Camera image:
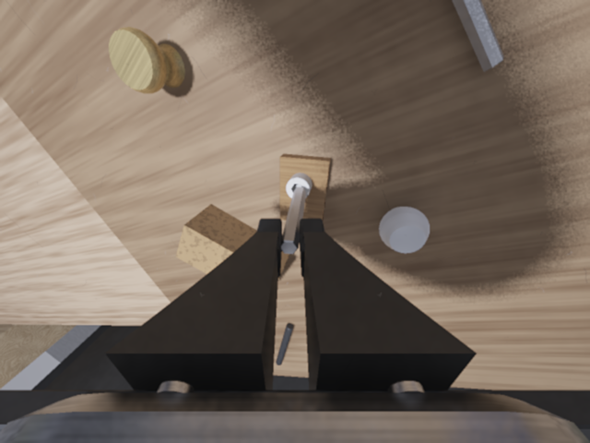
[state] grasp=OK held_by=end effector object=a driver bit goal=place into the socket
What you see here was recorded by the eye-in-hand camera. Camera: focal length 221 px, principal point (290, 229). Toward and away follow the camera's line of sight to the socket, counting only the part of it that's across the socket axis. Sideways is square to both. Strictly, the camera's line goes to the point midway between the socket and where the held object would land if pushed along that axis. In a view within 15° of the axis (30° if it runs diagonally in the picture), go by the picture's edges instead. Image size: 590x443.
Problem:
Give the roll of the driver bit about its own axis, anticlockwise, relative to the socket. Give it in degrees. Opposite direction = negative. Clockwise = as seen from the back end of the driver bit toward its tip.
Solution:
2
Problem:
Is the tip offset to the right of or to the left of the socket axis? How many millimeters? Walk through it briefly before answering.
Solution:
Tip at (299, 192), socket at (297, 189)
Gap along the axis ≈ 2.5 mm
Pushed straight in, it lands at (300, 190)
Its miss has a component of 3.2 px to the right
Scale that way ≈ 1.63 px/mm
Offset = 3.2 / 1.63 = 2.0 mm
Answer: Right, 2.0 mm
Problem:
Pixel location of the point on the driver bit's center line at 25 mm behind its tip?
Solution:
(295, 212)
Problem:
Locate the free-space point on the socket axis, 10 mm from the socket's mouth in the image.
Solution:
(293, 195)
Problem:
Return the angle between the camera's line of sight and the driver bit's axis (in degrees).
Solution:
24°
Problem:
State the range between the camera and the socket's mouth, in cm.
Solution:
13.9 cm
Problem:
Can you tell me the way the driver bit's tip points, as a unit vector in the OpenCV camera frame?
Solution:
[0.12, -0.55, 0.83]
